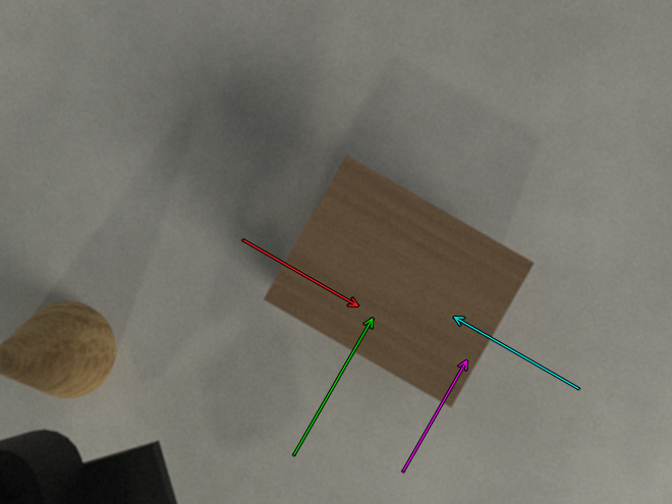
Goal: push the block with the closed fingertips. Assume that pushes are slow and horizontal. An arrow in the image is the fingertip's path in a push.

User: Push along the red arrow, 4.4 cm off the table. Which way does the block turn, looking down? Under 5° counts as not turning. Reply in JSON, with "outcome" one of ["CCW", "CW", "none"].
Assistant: {"outcome": "CCW"}
